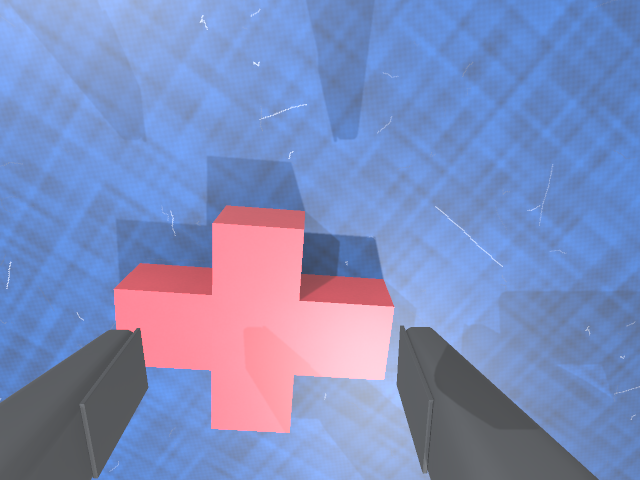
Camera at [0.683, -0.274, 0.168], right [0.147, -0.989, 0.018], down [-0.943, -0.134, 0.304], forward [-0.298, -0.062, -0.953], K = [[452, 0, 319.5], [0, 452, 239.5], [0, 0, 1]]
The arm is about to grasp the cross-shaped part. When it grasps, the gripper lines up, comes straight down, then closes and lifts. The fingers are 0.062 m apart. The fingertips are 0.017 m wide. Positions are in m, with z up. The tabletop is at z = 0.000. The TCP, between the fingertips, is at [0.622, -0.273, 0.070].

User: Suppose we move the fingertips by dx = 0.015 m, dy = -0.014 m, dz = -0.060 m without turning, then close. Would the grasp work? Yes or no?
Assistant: No
